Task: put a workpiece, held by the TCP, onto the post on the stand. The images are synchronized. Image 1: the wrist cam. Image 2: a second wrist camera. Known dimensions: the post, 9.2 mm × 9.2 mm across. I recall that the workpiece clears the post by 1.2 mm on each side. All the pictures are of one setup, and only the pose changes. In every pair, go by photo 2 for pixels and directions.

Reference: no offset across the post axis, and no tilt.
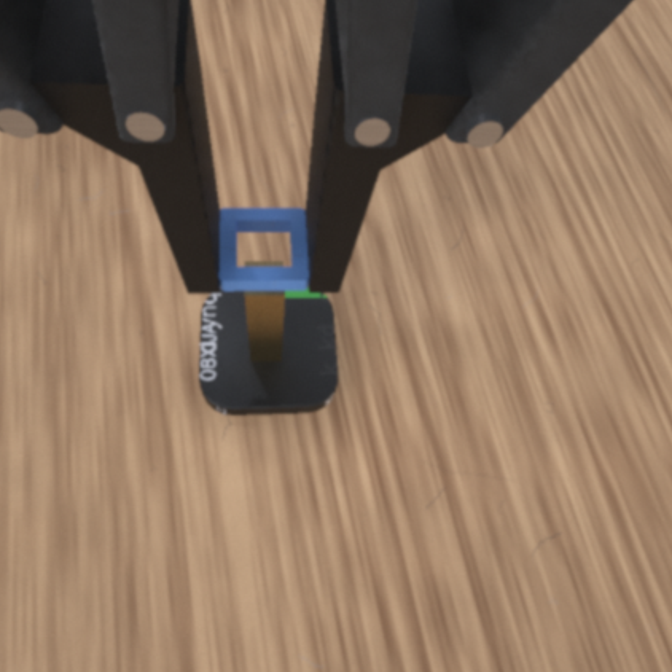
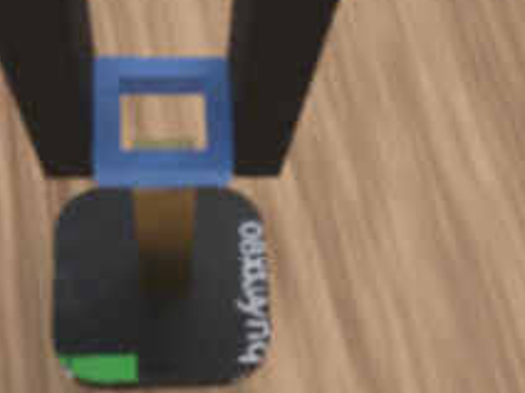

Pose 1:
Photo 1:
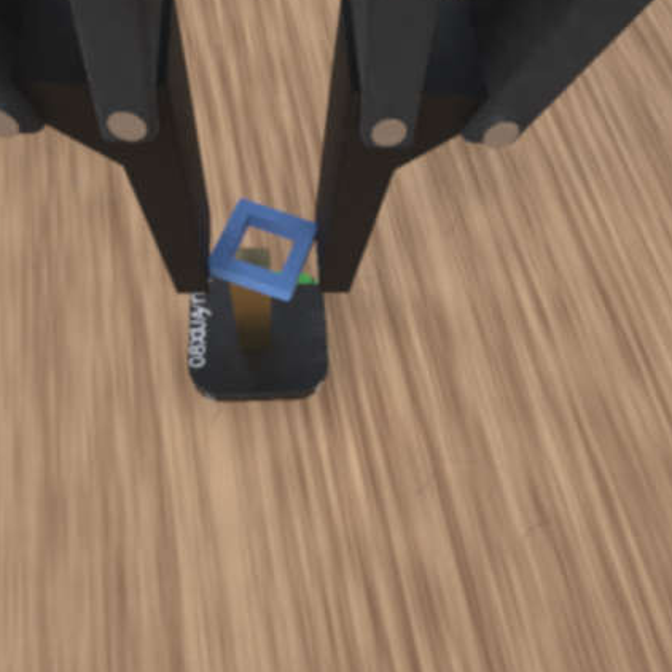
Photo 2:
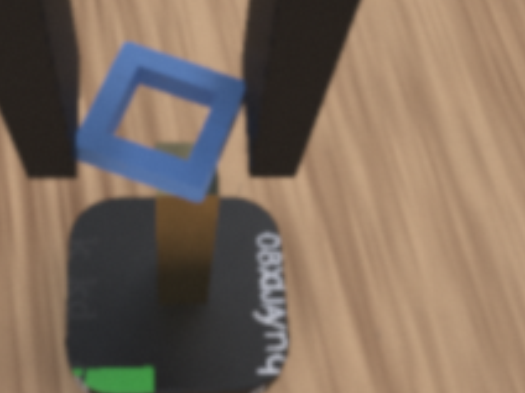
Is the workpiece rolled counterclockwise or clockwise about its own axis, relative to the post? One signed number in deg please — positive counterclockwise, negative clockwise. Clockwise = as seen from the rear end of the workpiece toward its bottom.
-22
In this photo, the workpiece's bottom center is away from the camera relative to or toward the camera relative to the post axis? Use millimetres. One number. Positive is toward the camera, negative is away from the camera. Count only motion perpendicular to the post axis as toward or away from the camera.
-1.7
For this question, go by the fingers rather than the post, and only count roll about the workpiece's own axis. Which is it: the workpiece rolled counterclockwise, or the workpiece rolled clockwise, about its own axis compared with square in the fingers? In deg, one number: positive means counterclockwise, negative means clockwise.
-22
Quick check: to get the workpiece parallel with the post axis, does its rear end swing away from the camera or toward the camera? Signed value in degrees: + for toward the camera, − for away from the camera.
-2
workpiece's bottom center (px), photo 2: [162, 129]
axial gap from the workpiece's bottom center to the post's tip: 7.2 mm

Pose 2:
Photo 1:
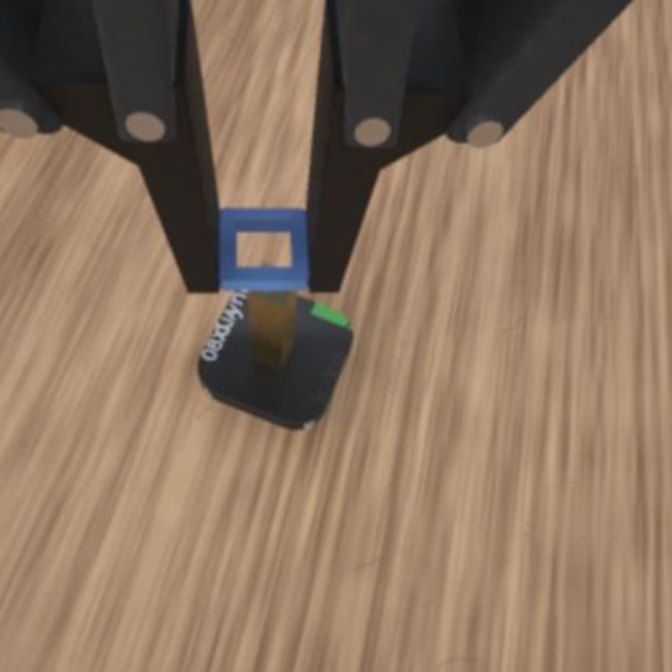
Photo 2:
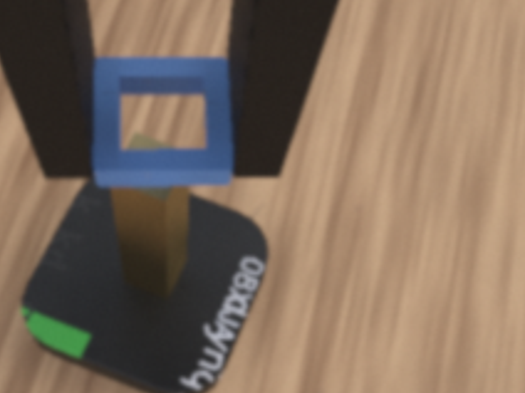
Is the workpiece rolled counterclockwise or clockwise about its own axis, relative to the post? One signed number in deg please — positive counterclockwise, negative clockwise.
25
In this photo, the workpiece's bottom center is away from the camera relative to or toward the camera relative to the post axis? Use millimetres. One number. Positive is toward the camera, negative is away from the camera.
0.8
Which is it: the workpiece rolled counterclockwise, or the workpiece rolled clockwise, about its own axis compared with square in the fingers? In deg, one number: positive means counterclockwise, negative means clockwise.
0
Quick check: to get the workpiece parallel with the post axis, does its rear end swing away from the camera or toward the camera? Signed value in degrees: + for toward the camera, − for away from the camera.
0
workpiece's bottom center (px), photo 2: [163, 129]
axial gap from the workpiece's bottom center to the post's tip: 11.2 mm

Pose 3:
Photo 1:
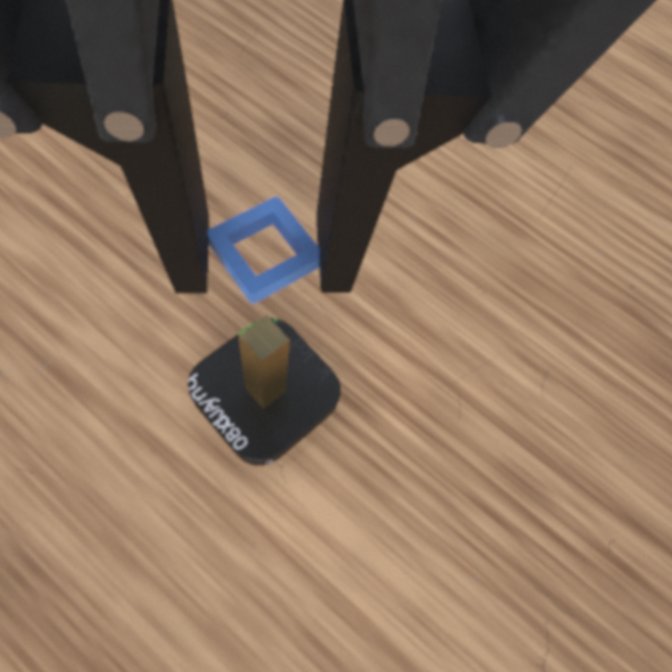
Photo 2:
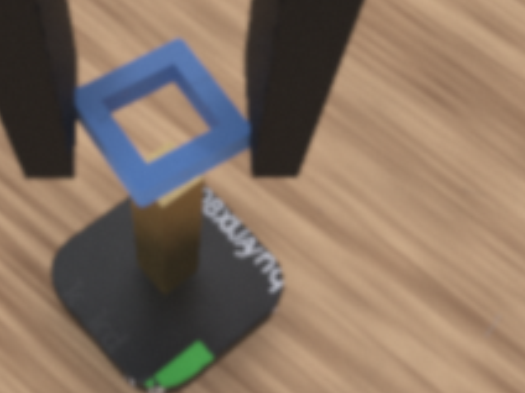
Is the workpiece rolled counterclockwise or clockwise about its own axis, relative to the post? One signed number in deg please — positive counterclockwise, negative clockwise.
-7
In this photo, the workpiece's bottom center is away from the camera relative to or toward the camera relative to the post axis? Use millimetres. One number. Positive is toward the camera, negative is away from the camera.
7.8
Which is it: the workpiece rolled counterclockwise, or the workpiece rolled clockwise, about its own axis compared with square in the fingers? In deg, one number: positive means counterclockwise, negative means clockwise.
32
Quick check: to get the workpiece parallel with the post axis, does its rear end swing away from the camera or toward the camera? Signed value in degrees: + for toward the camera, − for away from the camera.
0
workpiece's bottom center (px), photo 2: [161, 129]
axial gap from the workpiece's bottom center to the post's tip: 25.7 mm

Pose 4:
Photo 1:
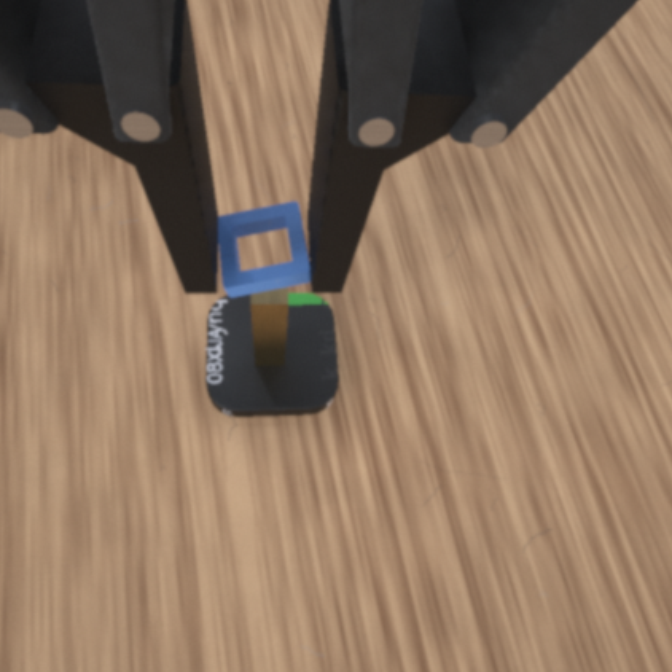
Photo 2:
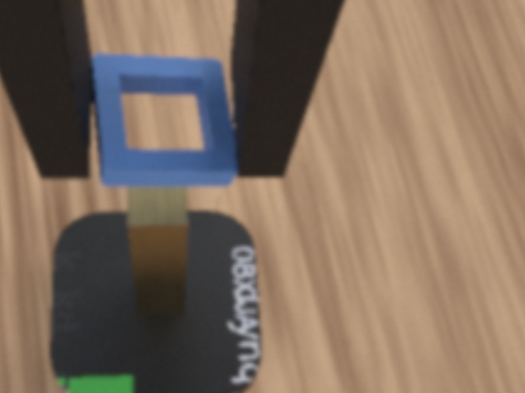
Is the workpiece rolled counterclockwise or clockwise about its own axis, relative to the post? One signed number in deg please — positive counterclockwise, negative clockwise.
6
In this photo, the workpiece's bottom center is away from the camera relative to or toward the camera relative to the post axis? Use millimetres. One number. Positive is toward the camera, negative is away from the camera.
-1.7
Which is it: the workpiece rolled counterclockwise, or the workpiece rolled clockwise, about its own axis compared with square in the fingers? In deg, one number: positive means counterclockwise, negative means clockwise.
6
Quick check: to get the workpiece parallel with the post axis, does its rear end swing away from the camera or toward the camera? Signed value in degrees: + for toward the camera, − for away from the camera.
0
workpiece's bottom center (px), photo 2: [160, 129]
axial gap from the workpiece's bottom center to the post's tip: 17.2 mm

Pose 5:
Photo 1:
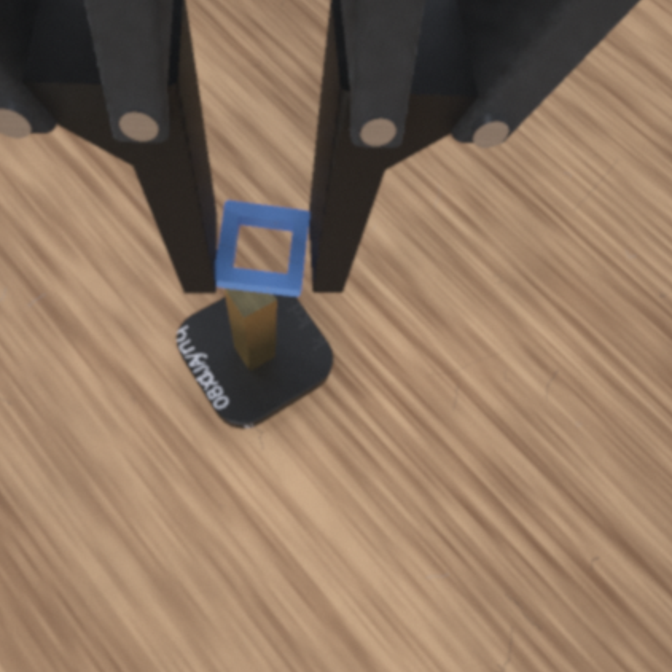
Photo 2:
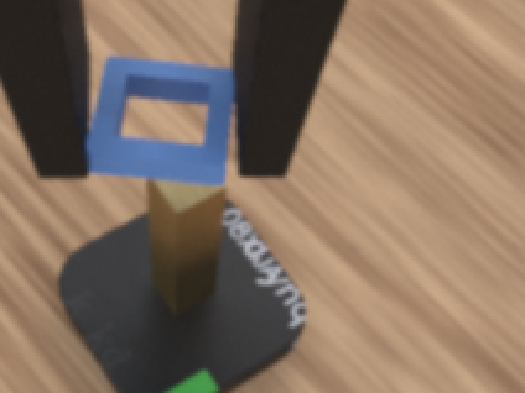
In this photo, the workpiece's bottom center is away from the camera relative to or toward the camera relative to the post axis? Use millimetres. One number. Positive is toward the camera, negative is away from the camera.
2.2
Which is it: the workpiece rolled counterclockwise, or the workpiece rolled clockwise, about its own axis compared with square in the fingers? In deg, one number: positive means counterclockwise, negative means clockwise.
-8
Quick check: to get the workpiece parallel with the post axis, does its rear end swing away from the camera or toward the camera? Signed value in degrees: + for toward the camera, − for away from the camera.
8
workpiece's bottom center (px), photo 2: [164, 131]
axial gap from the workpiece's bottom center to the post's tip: 15.5 mm
